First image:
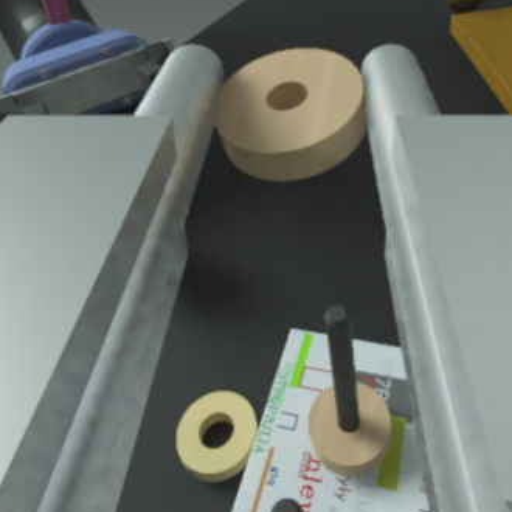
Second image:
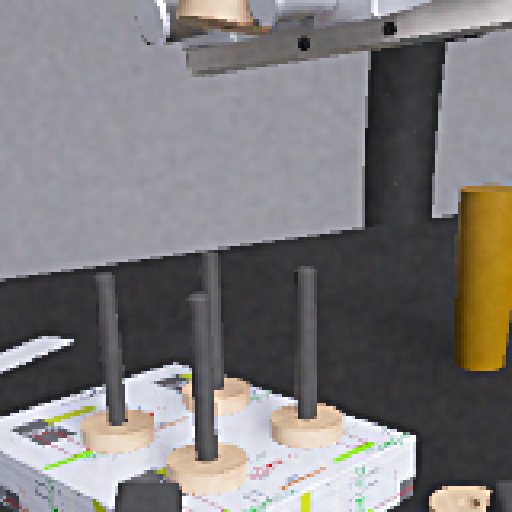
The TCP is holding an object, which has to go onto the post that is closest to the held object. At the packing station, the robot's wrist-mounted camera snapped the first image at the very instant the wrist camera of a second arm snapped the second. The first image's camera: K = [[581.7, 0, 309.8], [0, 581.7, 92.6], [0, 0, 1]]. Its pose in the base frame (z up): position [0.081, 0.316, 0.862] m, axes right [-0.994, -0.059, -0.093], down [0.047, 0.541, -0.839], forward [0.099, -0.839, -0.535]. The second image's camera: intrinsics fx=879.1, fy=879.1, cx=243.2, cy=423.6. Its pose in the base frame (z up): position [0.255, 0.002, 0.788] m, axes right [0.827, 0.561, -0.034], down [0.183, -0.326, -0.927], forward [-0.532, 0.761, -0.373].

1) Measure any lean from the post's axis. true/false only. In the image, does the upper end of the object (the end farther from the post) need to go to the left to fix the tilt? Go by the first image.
false

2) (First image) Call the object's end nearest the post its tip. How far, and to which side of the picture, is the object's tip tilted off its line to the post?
6.6° to the right

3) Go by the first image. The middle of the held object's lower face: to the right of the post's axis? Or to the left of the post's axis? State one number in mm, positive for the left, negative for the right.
+4.3

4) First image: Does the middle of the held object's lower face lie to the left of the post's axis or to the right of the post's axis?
Left

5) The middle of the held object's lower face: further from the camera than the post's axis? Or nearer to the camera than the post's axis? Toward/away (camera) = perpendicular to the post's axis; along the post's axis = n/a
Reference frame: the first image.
Nearer

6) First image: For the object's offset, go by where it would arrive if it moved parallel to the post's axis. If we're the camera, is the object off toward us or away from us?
toward us

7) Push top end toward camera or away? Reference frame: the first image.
away
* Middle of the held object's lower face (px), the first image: (295, 124)
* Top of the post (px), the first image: (337, 313)
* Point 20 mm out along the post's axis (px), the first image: (332, 264)
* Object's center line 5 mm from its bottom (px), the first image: (289, 105)
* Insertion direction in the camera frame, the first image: [0.09, 0.84, 0.54]
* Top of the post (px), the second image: (198, 294)
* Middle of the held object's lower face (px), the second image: (222, 26)
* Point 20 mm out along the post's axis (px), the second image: (194, 229)
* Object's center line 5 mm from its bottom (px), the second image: (224, 7)
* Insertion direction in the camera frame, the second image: [0.03, 0.93, 0.37]
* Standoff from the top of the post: 75.7 mm
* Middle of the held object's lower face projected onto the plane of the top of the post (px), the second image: (232, 285)
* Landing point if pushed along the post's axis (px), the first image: (327, 365)
